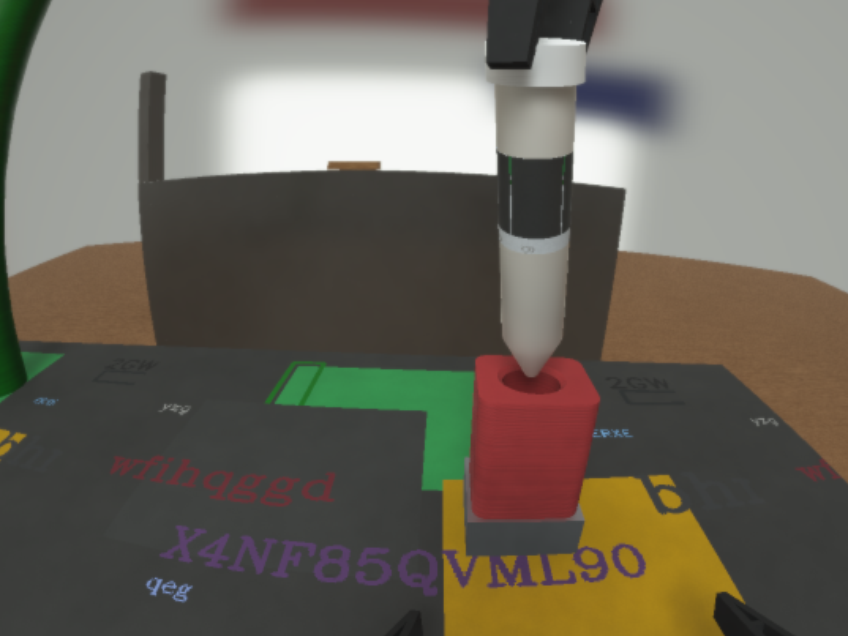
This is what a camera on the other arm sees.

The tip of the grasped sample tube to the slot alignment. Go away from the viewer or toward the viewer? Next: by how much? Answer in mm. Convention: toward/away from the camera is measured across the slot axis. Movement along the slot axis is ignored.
0.3 mm away
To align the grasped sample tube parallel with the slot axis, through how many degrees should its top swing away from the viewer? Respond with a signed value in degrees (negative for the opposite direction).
19.6
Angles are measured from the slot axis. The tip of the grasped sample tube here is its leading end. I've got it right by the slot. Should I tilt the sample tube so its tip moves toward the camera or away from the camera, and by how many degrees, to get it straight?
Tip toward the camera, 19.6°
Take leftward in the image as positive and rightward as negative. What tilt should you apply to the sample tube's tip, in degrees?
3.7°
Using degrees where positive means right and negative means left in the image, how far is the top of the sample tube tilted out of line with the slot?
-3.7°
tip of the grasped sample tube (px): (531, 372)
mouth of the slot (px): (532, 377)
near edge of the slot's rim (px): (530, 390)
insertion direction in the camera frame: [-0.08, 0.92, 0.39]
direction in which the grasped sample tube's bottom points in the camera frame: [0.02, 0.74, 0.67]
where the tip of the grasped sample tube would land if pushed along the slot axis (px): (530, 377)
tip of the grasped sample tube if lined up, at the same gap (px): (532, 372)
